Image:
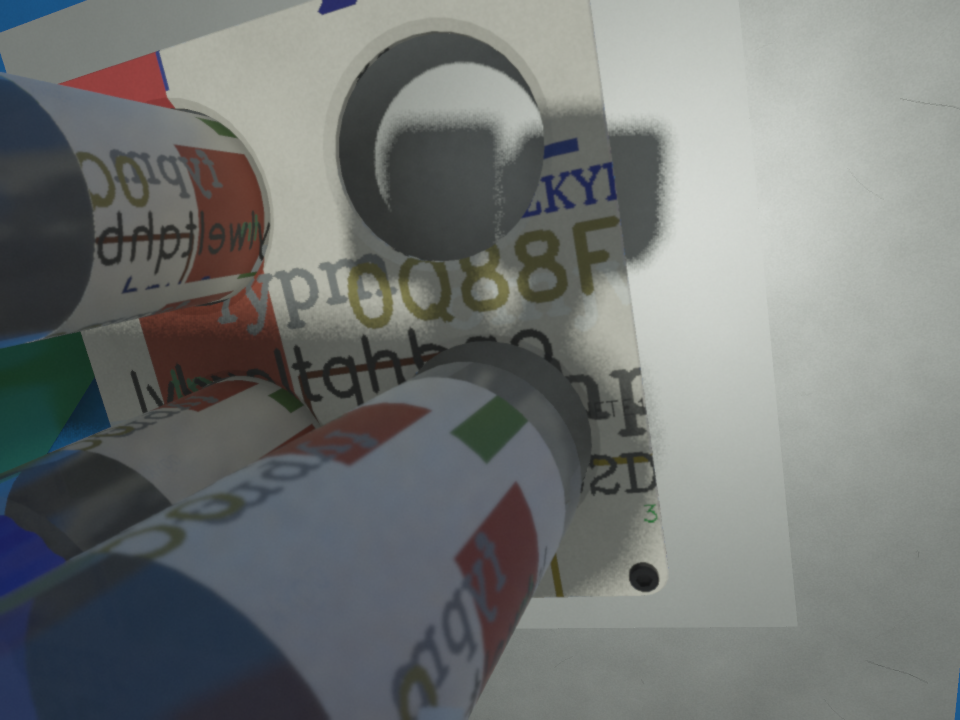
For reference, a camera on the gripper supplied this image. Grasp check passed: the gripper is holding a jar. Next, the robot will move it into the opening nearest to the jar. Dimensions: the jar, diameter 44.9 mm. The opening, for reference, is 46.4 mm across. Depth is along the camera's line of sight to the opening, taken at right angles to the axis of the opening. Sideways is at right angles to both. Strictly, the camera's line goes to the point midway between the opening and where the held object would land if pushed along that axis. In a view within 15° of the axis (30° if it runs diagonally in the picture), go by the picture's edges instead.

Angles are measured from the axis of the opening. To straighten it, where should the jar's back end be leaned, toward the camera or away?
It should be leaned toward the camera.

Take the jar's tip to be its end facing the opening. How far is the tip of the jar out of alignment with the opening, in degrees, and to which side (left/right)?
7 degrees, right

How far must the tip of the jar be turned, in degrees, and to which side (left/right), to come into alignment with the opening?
7 degrees, left
